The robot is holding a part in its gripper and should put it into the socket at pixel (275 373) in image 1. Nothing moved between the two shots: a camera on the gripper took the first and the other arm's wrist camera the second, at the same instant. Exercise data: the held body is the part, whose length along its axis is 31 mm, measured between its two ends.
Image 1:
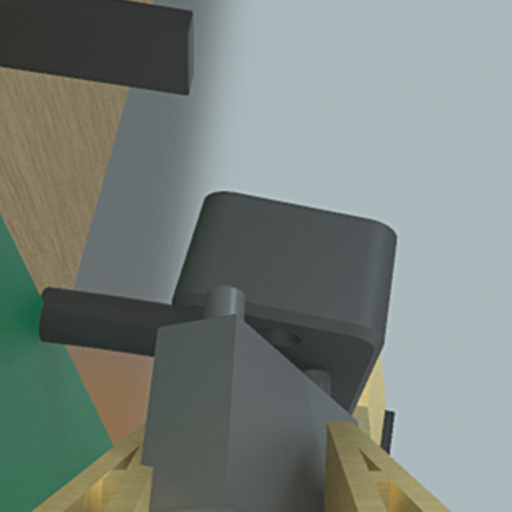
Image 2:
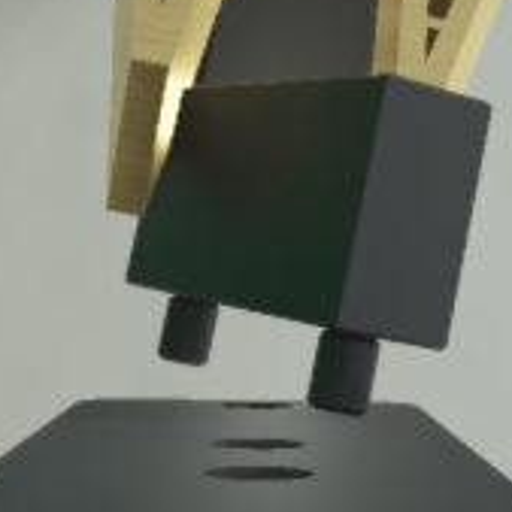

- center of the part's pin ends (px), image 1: (275, 337)
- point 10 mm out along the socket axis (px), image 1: (263, 425)
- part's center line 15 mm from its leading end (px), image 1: (272, 429)
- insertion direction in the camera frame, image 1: [0.16, -0.80, 0.58]
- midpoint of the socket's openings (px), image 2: (257, 422)
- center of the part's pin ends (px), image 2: (251, 384)
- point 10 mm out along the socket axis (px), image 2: (261, 306)
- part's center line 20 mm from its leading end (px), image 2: (292, 191)
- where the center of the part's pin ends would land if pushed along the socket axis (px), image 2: (250, 401)
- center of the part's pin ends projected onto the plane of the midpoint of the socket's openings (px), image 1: (277, 327)

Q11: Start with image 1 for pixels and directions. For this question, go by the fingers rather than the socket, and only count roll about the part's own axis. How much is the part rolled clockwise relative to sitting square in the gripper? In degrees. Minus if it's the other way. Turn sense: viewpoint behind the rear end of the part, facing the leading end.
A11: -26

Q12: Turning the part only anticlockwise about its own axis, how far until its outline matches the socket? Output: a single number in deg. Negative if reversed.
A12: -26

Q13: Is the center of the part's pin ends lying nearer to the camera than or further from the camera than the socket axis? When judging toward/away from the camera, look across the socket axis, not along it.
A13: nearer

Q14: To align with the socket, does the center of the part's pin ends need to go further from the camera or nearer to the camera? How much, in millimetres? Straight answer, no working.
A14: 21.8 mm further

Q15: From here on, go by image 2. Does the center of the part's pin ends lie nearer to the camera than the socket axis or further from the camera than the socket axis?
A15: further

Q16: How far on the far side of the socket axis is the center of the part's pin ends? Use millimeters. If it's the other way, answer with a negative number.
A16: 21.8
